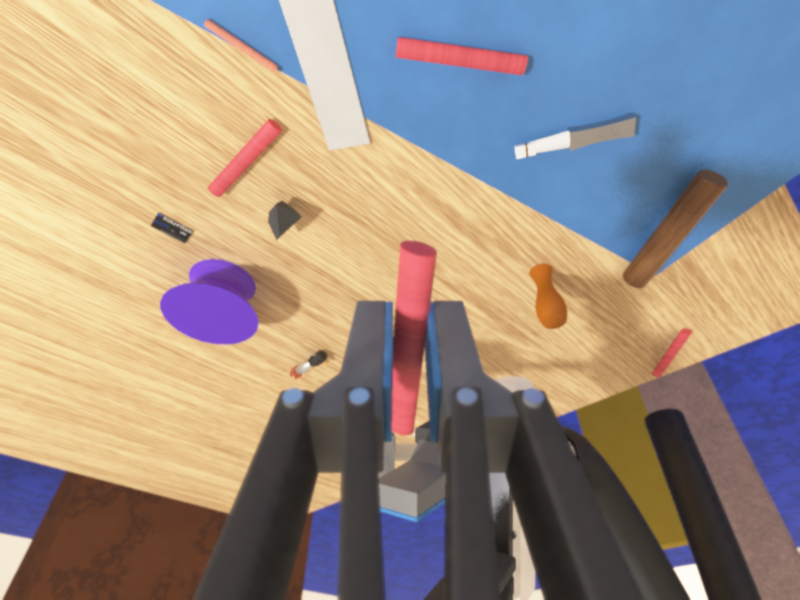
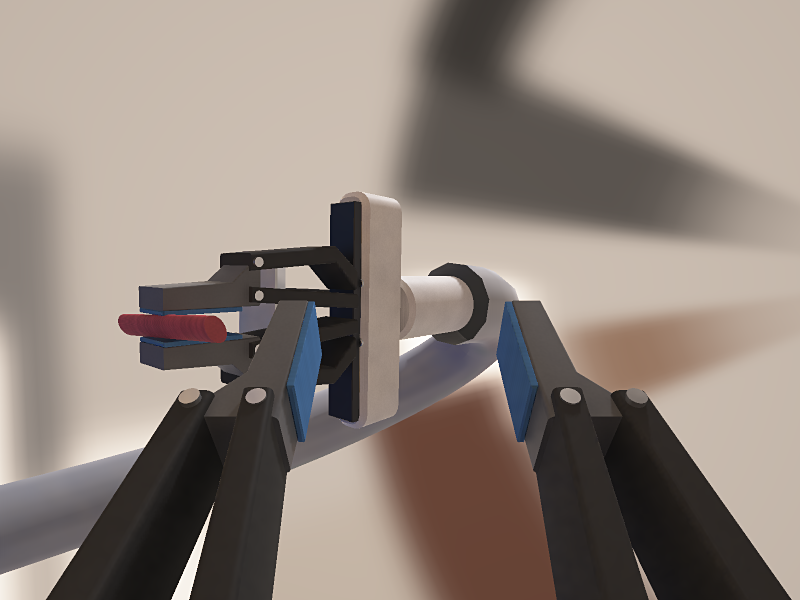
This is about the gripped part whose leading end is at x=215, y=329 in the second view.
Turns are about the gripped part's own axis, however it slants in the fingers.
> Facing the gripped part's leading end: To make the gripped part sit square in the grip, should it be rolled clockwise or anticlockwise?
Clockwise
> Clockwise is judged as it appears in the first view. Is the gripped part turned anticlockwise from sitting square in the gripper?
No
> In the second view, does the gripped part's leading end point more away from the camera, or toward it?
Toward
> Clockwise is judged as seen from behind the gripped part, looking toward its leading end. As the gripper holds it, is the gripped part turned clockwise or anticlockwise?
Clockwise
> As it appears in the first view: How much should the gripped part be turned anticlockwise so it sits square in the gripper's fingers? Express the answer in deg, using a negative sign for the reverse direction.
31.8
